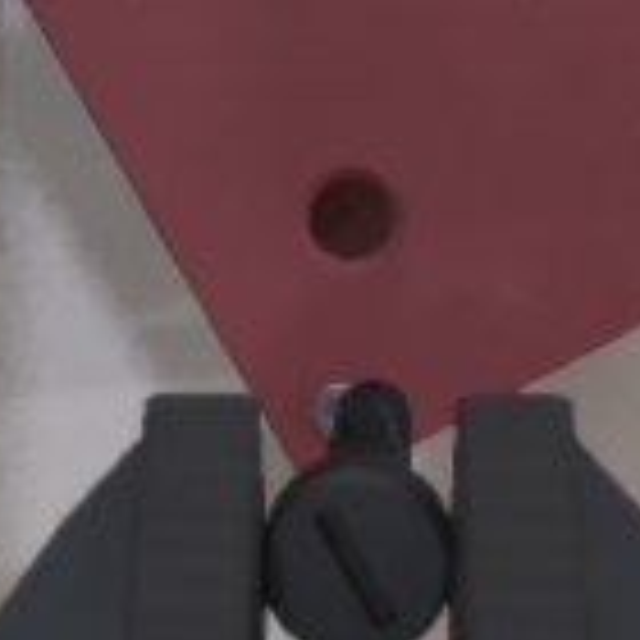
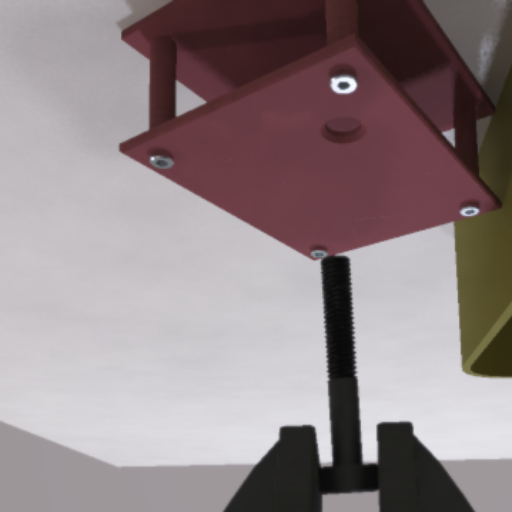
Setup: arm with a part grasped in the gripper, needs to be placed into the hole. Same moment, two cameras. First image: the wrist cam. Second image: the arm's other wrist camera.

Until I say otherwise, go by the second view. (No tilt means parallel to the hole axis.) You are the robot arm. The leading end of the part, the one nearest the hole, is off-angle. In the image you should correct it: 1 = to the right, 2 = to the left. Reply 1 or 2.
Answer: 1
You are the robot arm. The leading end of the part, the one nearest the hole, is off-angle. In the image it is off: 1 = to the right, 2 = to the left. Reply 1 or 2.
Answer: 2
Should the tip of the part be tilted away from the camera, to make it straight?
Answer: Yes
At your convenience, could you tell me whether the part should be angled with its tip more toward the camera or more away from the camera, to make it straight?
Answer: Away
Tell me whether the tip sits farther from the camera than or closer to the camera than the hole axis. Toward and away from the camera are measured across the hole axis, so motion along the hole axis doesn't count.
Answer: closer
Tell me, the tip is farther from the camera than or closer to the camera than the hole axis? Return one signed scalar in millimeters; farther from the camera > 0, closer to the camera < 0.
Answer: -8
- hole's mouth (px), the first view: (350, 221)
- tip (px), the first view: (373, 415)
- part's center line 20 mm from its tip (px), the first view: (365, 485)
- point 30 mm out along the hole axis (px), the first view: (348, 303)
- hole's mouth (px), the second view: (343, 130)
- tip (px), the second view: (335, 259)
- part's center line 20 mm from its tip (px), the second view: (342, 382)
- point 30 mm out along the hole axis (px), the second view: (348, 292)
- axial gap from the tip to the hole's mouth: 27 mm
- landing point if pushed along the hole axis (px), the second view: (331, 104)
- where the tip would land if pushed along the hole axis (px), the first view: (371, 323)
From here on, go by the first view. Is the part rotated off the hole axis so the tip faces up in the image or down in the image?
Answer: down
